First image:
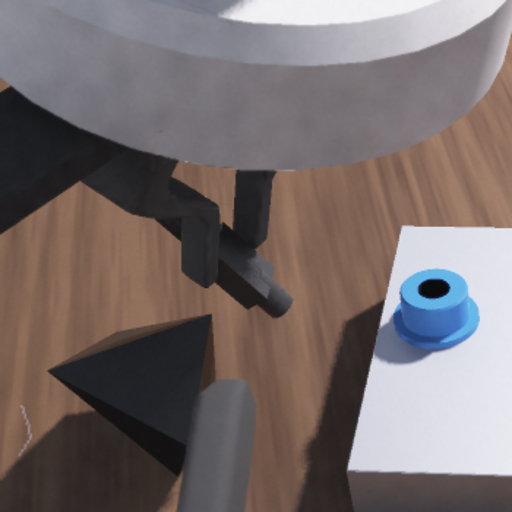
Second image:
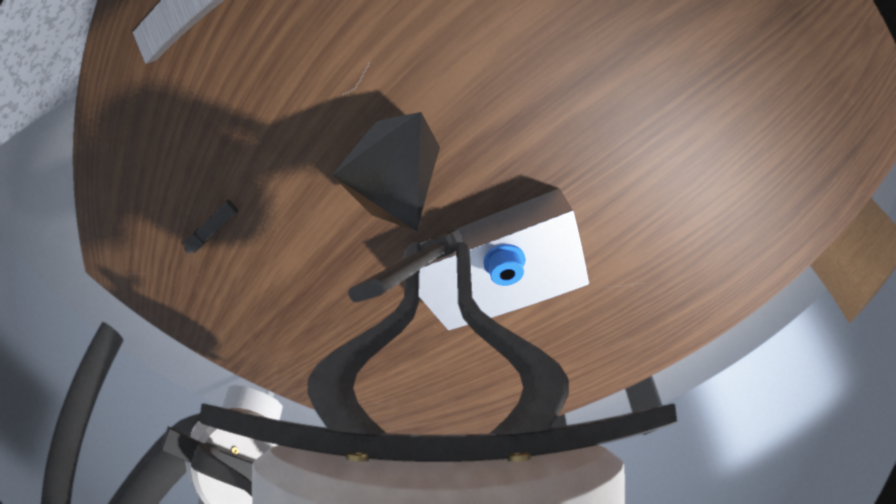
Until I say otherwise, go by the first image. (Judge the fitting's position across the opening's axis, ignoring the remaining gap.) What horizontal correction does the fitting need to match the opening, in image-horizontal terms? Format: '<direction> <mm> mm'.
right 31.3 mm
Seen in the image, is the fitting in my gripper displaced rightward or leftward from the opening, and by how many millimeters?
Leftward, 31.3 mm
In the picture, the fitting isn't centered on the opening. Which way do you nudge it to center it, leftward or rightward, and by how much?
Rightward, 31.3 mm
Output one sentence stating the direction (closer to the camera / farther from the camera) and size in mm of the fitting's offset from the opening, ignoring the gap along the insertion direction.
The fitting is 3.0 mm closer to the camera.
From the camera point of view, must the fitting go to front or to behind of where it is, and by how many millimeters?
To behind, 3.0 mm
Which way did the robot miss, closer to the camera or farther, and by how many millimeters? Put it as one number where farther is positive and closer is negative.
-3.0 mm
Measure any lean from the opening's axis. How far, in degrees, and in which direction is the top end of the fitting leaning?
34° to the left
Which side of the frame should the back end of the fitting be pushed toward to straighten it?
Right
